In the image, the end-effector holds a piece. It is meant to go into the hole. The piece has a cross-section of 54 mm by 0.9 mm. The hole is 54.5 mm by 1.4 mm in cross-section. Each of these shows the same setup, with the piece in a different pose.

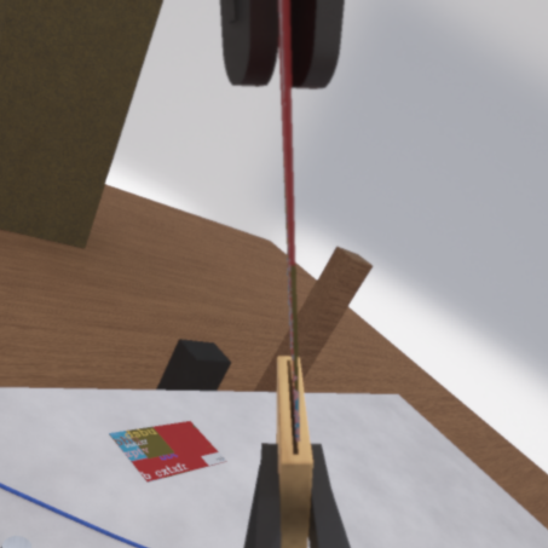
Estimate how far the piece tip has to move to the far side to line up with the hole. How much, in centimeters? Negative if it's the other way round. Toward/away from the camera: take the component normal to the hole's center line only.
0.47
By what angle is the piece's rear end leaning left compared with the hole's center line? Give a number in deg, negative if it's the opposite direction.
3
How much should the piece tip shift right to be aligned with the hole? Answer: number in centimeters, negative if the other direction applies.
-0.02
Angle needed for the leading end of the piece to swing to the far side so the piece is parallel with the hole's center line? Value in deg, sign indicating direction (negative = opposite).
-17
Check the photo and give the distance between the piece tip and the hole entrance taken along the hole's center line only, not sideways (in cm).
1.35 cm

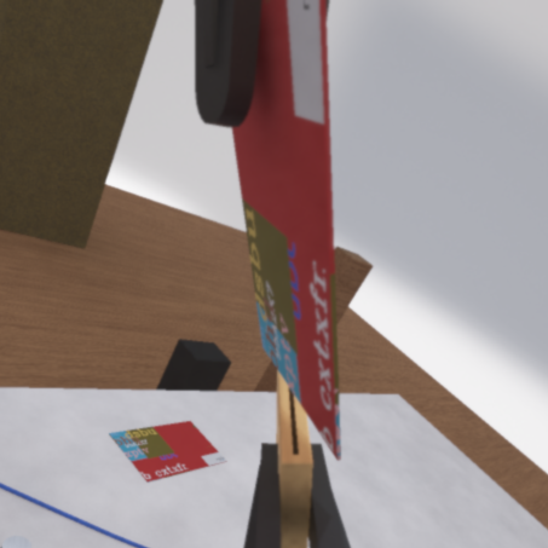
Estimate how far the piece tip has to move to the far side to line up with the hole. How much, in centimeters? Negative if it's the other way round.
0.75
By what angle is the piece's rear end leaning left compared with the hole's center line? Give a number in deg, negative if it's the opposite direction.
6
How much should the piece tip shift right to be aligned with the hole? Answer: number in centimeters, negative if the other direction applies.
-0.11
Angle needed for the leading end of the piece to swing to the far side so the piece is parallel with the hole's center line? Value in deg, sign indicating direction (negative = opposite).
-9
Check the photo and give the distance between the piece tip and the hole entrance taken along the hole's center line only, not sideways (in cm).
0.52 cm

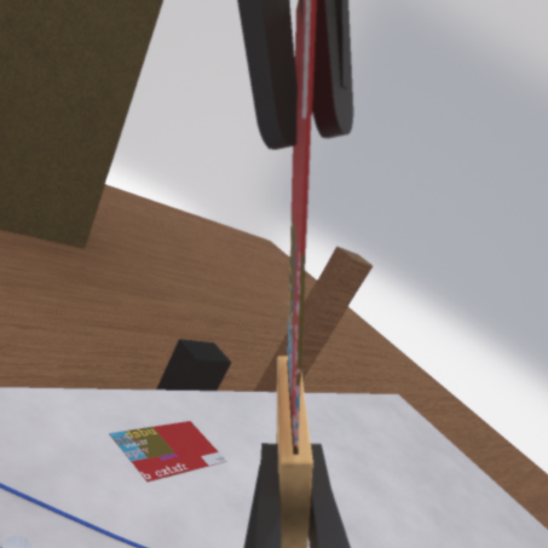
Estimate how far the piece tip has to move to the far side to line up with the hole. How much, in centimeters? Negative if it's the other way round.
-0.01
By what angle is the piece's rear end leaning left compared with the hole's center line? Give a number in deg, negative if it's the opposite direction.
0
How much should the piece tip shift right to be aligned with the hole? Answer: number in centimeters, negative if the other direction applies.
0.00
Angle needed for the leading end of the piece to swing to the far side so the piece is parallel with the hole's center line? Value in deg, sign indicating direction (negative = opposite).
0
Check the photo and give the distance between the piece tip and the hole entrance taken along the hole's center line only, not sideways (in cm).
0.21 cm

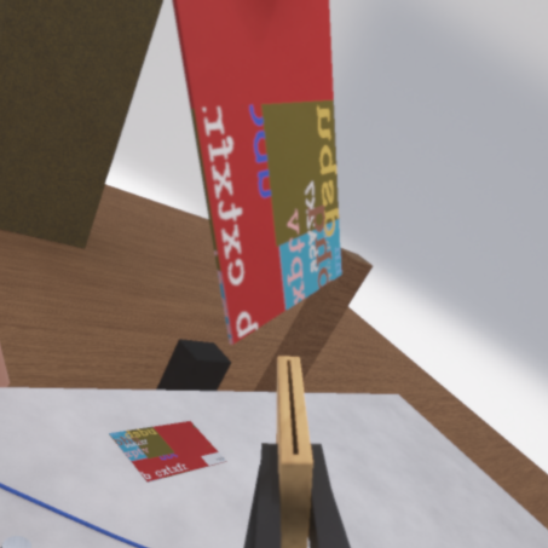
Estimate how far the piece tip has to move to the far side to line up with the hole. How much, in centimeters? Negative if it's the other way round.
0.01
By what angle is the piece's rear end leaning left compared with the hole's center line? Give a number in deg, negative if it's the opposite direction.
7
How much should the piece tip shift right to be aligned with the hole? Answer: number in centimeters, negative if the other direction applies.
0.01
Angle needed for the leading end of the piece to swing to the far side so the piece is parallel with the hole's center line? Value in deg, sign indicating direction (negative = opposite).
0
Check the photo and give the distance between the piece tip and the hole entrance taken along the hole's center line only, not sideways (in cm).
2.66 cm
